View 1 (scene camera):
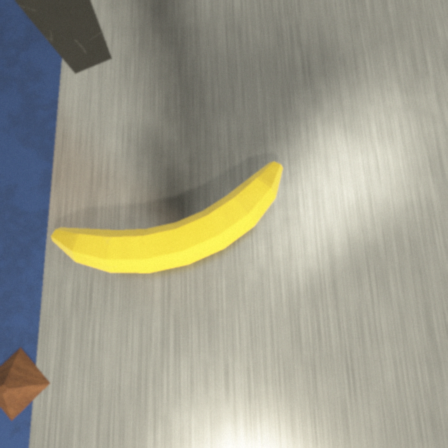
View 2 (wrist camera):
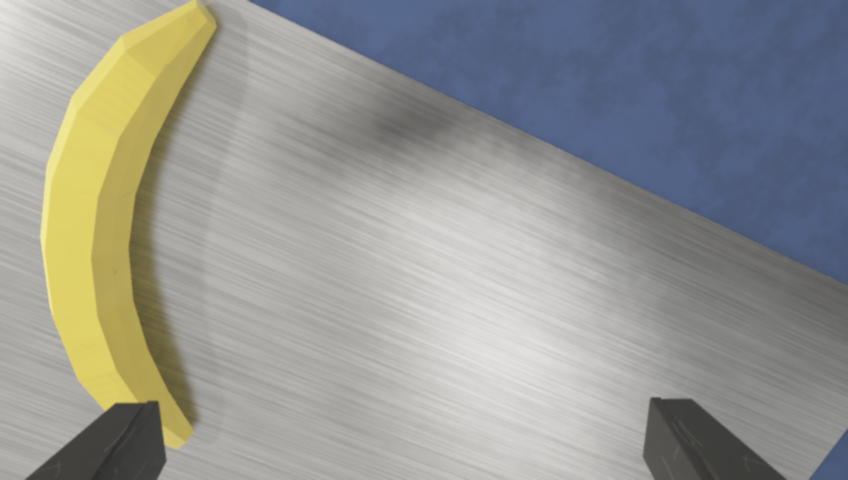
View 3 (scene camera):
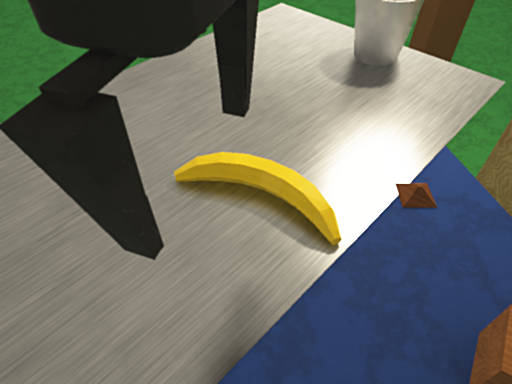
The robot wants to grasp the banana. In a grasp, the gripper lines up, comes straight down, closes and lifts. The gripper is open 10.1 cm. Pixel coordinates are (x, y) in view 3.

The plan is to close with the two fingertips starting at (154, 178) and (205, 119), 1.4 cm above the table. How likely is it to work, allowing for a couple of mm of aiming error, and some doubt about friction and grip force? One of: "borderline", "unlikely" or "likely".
unlikely
